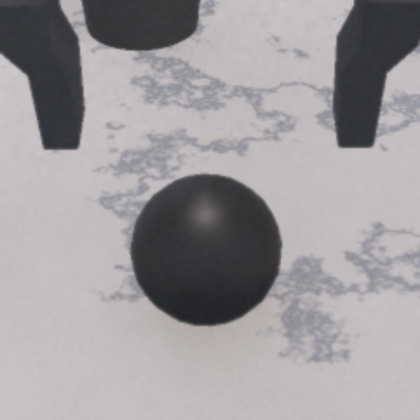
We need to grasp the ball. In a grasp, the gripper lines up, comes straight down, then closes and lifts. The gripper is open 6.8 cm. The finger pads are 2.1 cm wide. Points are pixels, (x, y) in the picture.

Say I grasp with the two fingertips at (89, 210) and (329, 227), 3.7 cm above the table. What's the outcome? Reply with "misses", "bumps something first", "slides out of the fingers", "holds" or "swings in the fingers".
slides out of the fingers
